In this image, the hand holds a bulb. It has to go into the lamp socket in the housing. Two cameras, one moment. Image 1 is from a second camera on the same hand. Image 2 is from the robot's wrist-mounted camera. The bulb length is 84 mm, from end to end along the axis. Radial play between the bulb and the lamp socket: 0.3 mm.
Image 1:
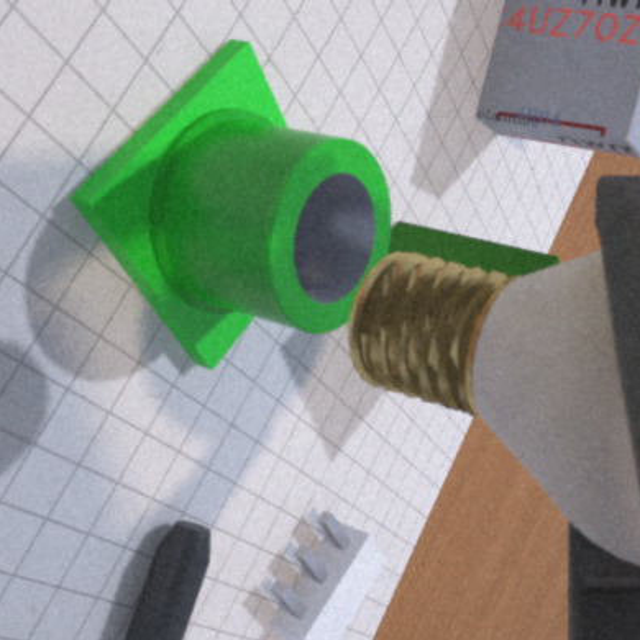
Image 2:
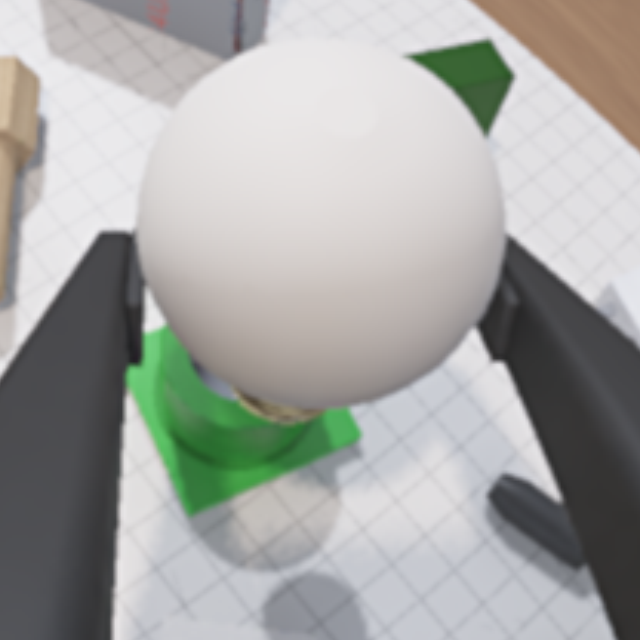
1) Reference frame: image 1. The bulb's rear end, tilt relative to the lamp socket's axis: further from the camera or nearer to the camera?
nearer
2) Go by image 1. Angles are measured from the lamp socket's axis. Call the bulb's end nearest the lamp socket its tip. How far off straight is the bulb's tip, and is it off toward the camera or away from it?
2°, away from the camera
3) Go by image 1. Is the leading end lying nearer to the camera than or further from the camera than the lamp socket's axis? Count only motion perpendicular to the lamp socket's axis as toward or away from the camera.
nearer
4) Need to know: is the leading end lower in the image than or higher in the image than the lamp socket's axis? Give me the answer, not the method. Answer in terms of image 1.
lower
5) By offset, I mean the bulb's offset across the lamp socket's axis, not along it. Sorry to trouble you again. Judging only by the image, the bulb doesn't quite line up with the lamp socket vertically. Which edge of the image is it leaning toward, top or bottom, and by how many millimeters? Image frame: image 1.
Bottom, 12.3 mm
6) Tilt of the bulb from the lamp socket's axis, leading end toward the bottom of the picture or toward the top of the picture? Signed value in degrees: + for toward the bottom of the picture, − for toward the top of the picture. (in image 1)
1
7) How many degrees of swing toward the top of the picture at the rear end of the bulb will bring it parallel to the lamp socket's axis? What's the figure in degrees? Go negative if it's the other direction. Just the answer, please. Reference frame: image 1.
-1
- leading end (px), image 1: (388, 318)
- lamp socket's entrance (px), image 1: (336, 239)
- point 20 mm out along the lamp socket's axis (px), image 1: (420, 259)
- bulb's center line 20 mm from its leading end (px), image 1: (481, 343)
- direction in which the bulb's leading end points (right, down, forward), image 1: [-0.86, -0.25, 0.44]
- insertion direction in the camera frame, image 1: [-0.87, -0.27, 0.41]
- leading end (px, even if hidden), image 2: (286, 365)
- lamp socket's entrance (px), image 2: (244, 347)
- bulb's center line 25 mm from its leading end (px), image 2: (298, 315)
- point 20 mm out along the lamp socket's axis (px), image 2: (252, 309)
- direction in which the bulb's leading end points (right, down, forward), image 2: [0.03, 0.45, 0.89]
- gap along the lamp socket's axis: 21.5 mm
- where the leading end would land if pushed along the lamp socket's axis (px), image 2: (274, 401)
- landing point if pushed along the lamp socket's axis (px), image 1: (297, 293)
